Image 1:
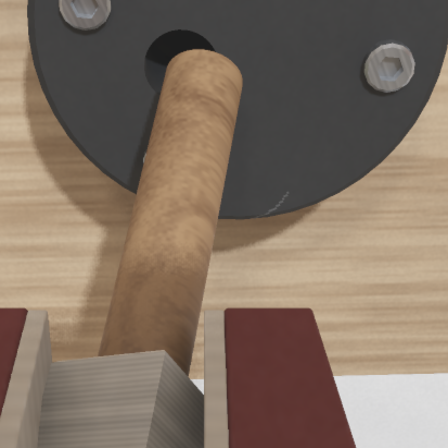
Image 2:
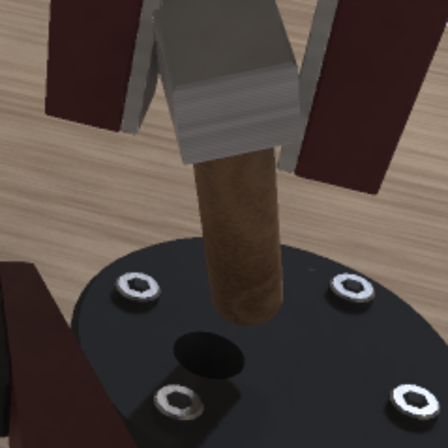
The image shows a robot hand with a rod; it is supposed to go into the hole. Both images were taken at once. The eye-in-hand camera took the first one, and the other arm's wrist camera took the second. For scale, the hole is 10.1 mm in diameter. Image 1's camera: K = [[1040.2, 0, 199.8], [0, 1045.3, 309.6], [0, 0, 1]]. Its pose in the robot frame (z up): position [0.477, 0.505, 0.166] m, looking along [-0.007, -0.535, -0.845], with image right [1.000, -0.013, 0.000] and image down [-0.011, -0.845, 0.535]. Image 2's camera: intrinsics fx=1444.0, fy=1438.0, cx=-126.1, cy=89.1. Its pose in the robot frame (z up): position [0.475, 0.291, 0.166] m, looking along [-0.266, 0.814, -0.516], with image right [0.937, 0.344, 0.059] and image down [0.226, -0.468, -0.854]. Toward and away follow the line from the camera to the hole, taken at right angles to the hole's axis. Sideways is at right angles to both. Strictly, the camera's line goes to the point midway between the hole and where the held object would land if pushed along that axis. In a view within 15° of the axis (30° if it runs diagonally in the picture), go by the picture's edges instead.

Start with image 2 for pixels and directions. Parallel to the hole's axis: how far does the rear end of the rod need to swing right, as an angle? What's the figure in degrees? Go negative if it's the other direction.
9
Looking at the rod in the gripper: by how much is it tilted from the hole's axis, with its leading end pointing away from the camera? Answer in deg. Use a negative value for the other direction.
26
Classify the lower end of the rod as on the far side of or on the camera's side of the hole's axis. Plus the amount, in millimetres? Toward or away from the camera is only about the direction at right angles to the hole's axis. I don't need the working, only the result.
far side, 2.1 mm
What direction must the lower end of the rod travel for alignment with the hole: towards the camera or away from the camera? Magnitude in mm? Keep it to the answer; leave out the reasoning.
towards, 2.1 mm
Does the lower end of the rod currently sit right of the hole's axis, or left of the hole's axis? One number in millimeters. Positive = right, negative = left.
3.1
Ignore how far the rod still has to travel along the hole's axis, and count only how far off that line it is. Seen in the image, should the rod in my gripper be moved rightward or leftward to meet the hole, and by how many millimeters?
Leftward, 3.1 mm
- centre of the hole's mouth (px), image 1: [181, 66]
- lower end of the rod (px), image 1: [204, 78]
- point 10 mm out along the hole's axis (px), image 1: [180, 93]
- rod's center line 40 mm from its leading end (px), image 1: [145, 353]
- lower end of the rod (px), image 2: [246, 294]
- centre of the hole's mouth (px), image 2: [208, 355]
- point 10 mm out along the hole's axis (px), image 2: [221, 300]
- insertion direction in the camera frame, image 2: [-0.06, 0.85, 0.52]
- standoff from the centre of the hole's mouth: 10.6 mm
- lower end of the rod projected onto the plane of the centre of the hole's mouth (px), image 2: [232, 351]
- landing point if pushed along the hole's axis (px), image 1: [204, 51]
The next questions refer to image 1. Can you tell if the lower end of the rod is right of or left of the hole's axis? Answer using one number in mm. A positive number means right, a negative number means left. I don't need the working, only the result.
3.0
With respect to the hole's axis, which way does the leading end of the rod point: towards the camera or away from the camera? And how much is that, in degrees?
towards, 26 degrees
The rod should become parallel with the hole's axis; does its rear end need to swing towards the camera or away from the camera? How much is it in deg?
towards, 26 degrees
